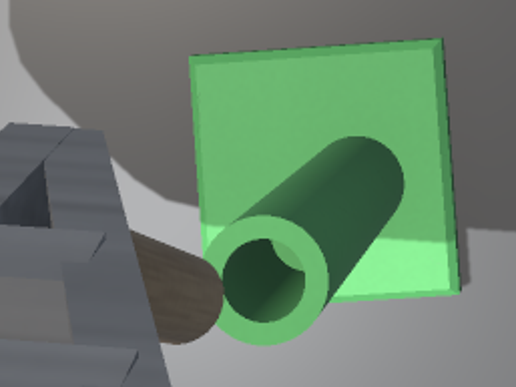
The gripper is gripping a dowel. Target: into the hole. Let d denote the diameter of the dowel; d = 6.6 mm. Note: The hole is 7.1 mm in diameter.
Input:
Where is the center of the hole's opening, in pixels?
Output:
[263, 280]

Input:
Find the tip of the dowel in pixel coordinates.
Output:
[180, 298]

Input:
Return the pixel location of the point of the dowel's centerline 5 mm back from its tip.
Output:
[161, 293]

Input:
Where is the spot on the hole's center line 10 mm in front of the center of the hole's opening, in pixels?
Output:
[232, 312]

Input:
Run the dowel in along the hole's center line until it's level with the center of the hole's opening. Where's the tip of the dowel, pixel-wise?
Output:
[226, 257]

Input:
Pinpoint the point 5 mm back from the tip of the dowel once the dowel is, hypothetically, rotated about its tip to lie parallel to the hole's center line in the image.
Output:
[159, 316]

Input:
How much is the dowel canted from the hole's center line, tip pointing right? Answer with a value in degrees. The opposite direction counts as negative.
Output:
-0.8

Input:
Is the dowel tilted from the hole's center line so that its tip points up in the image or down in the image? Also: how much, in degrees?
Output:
18.7° down

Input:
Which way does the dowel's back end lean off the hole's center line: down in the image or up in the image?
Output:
Up

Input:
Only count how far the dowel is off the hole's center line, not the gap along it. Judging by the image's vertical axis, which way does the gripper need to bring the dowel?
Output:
Down

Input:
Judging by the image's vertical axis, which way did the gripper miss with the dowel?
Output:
Up
